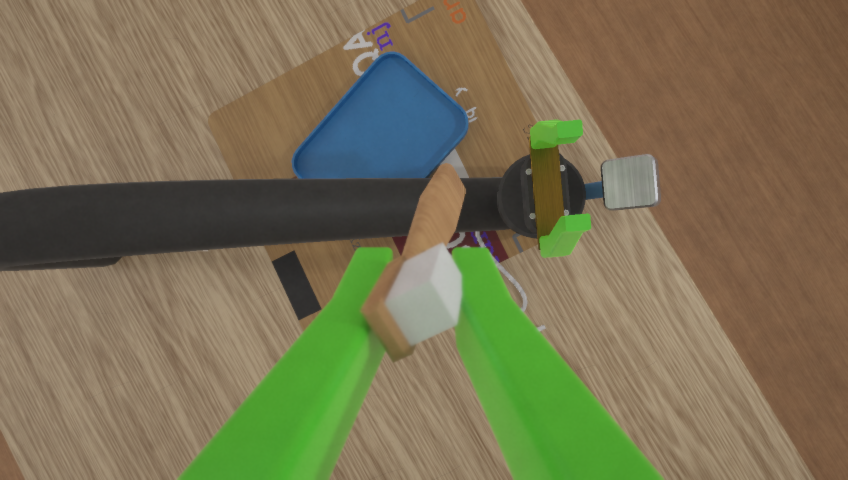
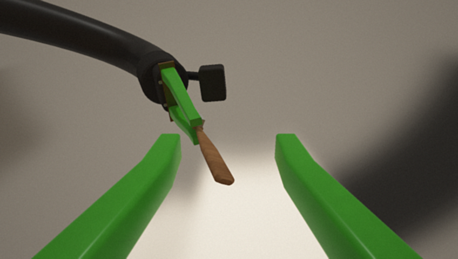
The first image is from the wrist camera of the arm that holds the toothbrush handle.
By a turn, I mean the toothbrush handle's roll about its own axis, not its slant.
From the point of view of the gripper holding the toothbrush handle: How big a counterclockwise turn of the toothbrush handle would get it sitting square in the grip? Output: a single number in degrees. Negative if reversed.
-30.1
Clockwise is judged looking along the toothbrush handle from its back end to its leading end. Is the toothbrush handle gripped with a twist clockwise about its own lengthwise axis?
no
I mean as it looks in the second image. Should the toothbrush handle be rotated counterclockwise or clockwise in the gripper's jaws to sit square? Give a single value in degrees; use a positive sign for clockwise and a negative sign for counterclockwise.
-30.1
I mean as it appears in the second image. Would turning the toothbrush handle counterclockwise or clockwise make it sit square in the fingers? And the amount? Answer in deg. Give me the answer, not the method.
30.1 deg counterclockwise
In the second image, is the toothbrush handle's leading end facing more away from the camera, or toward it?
toward
